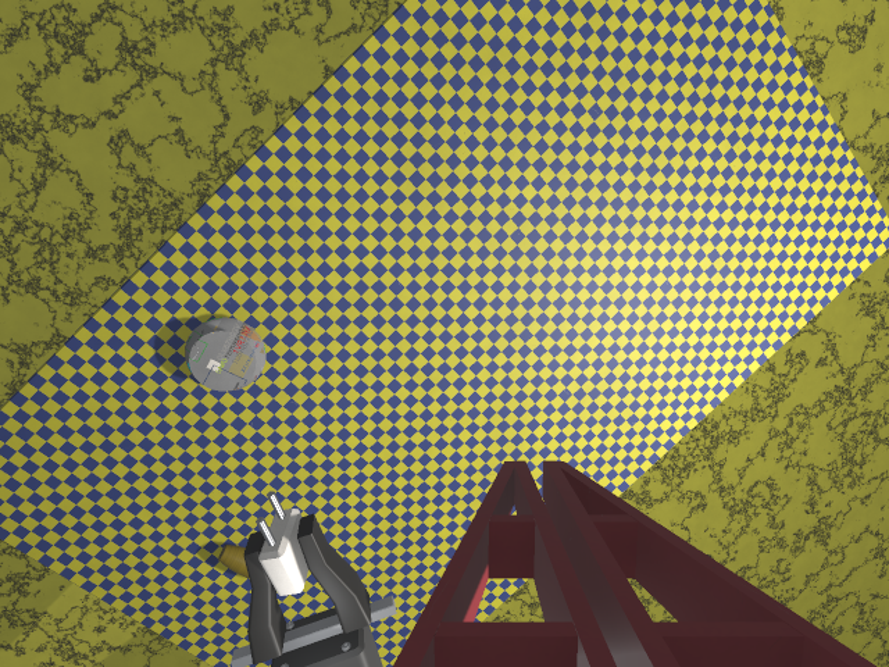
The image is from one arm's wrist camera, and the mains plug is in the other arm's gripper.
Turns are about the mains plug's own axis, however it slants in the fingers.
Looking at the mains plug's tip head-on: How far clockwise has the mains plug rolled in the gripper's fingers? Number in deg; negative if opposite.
15
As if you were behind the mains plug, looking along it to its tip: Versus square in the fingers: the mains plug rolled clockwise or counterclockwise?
Counterclockwise
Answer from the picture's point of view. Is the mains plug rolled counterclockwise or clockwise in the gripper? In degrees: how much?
Clockwise, 15 deg
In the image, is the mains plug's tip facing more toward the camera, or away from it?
Toward
